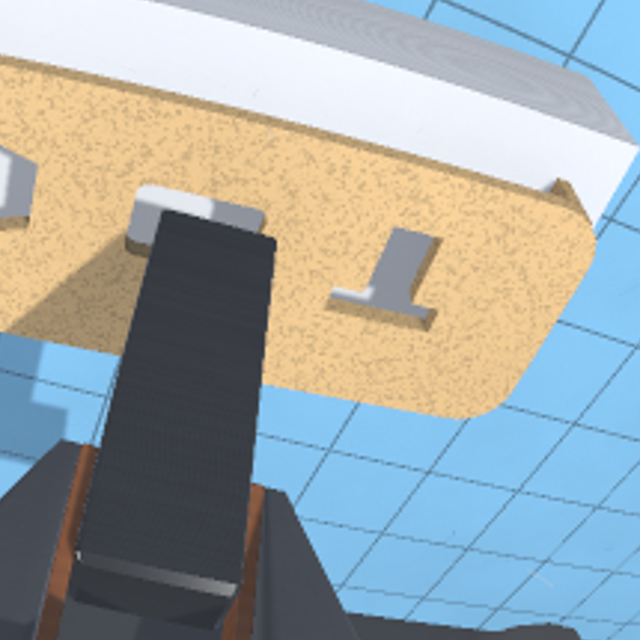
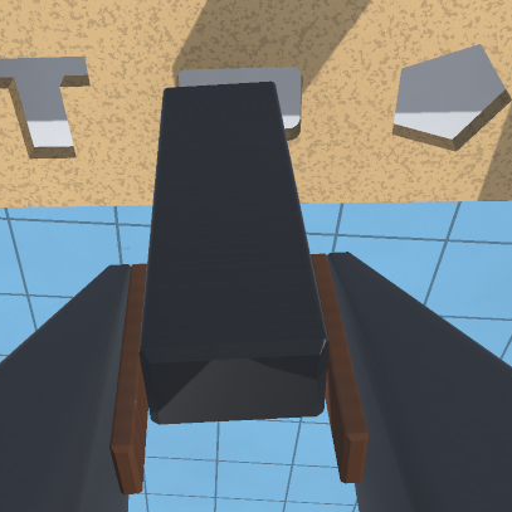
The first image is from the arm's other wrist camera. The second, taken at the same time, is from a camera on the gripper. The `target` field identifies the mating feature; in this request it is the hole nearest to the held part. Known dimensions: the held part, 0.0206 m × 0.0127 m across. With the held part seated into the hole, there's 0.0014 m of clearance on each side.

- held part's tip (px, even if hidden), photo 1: (212, 245)
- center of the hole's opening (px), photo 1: (194, 232)
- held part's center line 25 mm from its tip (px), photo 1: (193, 346)
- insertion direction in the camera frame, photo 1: [-0.08, -0.65, 0.75]
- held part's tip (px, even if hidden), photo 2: (220, 114)
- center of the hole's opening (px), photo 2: (239, 106)
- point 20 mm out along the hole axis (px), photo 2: (236, 167)
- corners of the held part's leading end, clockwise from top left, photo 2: (168, 90), (269, 84), (270, 136), (174, 142)
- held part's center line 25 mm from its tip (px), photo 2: (224, 183)
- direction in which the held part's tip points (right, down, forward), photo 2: [-0.02, -0.65, 0.76]
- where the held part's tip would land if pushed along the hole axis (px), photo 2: (221, 106)
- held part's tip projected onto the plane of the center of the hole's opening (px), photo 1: (213, 237)
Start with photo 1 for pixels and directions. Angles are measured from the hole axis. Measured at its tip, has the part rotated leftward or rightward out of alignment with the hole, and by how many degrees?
Rightward, 5°
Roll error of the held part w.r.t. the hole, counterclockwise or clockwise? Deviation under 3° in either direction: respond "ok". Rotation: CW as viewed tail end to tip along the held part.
ok
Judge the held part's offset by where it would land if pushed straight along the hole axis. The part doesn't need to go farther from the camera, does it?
No, it doesn't.
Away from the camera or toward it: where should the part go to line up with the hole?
Toward it
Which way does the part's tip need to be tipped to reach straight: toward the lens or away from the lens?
Away from the lens, by 4°.
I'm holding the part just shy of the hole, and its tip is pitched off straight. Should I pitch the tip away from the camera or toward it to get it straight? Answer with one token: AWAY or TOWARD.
AWAY
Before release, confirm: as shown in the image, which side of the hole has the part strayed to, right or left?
Right
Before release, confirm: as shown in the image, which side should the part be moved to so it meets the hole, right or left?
Left
